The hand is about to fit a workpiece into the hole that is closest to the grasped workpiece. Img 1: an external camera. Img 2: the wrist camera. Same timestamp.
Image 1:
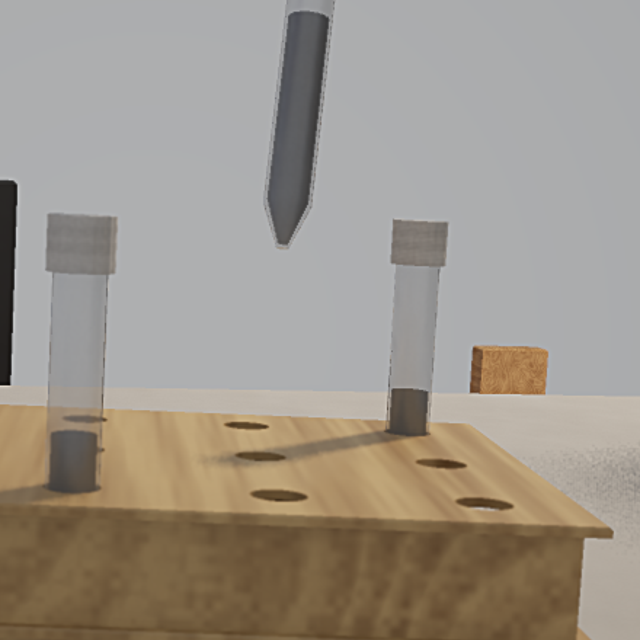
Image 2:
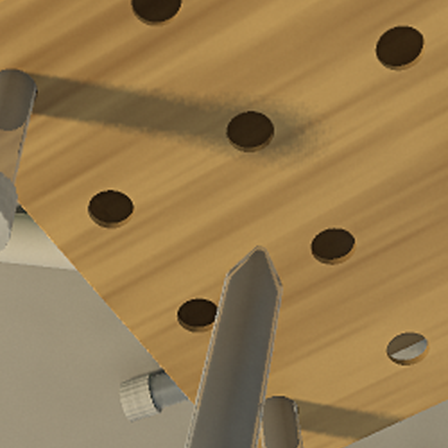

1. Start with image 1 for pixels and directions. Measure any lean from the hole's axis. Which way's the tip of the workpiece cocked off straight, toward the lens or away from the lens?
Toward

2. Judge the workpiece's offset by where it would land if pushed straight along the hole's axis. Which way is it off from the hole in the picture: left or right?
Right

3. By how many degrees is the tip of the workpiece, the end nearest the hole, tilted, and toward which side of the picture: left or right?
3° to the left

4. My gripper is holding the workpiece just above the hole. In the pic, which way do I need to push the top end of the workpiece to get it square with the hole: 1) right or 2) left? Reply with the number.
2

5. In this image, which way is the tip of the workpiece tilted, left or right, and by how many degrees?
Left, 3 degrees

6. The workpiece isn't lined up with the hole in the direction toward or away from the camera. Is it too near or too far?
Too far

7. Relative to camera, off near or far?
Far
